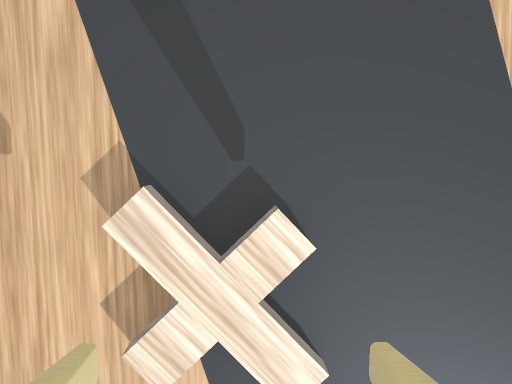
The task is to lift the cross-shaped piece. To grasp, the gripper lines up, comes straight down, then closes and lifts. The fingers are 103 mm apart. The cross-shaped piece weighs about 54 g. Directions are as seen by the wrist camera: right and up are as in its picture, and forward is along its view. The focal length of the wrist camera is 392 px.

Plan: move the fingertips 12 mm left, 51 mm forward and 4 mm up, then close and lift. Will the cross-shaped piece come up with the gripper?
Yes
